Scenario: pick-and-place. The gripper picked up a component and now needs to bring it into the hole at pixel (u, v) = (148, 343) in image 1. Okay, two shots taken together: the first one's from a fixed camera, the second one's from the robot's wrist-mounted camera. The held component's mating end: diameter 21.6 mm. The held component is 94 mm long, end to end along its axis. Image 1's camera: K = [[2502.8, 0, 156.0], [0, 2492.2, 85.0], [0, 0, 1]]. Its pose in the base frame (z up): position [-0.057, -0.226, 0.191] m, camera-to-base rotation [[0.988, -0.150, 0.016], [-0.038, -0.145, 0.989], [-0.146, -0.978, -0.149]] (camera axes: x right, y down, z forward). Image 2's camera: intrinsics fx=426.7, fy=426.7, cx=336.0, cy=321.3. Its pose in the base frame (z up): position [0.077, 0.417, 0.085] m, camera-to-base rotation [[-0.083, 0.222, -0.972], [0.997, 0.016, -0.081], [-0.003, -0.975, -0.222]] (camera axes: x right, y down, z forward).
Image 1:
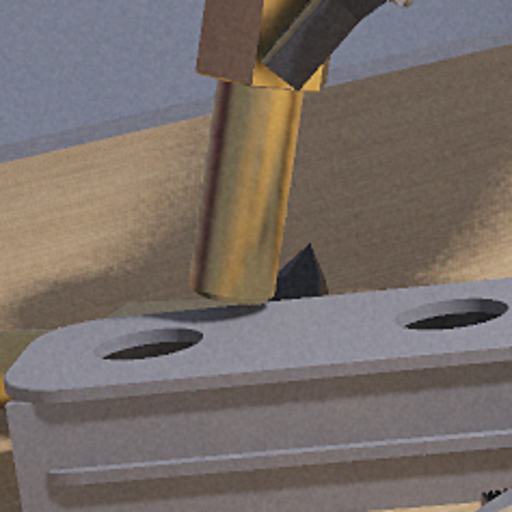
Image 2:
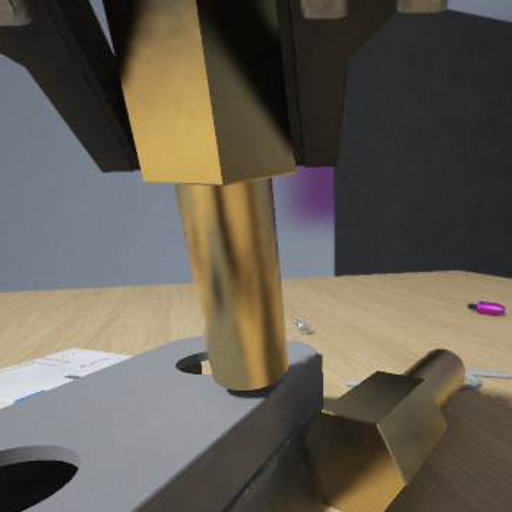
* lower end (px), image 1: (230, 295)
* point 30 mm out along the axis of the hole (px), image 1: (130, 224)
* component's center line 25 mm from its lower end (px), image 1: (244, 198)
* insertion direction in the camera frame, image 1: [0.15, 0.98, 0.15]
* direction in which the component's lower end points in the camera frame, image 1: [-0.13, 0.98, 0.13]
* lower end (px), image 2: (251, 372)
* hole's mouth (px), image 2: (217, 361)
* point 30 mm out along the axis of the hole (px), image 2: (211, 273)
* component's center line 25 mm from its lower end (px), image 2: (240, 293)
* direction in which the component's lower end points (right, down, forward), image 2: [0.02, 0.87, 0.48]
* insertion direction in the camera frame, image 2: [0.00, 0.97, 0.22]
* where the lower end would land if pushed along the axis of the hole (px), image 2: (252, 386)
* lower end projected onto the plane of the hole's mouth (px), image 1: (233, 312)

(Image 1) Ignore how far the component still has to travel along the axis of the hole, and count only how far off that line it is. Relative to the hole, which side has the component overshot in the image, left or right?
Right

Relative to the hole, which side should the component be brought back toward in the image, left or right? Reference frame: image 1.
Left

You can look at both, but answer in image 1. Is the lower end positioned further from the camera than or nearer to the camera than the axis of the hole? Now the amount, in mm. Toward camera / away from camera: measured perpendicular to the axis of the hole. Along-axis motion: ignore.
19 mm further

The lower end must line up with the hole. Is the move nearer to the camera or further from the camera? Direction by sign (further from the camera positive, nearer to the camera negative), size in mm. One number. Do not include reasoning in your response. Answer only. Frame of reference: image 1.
-19

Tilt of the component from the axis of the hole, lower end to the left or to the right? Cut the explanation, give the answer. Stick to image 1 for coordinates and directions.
left

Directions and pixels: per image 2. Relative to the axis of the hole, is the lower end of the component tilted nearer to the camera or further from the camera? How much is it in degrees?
15° further

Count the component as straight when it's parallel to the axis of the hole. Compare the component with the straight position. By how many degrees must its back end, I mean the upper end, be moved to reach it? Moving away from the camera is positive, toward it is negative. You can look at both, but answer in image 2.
+15°

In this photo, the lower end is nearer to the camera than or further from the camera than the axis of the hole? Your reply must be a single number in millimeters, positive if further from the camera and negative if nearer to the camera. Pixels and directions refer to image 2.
-27

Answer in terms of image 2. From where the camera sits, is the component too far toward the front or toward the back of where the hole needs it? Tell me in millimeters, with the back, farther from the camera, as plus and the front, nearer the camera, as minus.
-27 mm

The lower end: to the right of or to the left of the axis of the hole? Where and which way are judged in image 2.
right

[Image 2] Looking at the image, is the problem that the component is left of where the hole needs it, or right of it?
It's right of it.
